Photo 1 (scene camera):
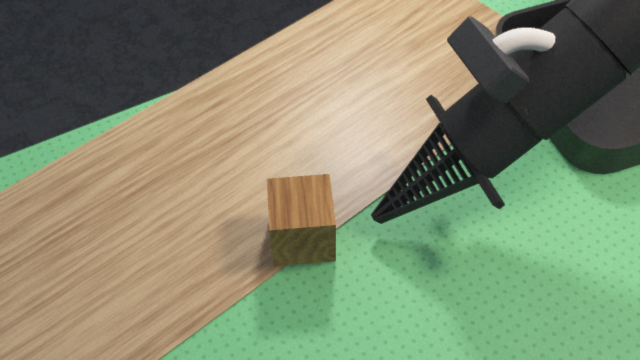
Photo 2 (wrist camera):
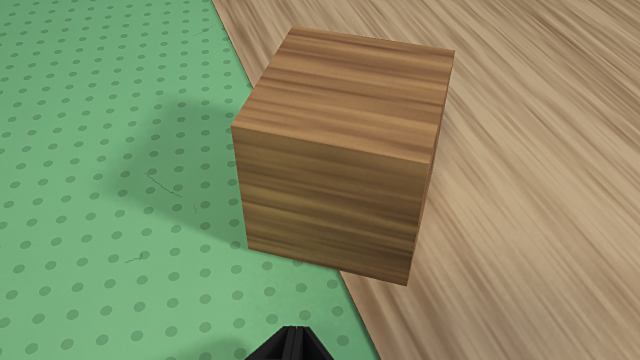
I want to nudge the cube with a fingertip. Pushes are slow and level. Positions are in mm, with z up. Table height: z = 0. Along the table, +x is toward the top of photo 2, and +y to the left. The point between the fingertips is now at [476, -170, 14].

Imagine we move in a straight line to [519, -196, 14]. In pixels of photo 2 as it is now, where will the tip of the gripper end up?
[393, 208]

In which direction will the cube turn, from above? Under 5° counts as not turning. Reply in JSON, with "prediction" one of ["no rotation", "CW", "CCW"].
{"prediction": "CCW"}
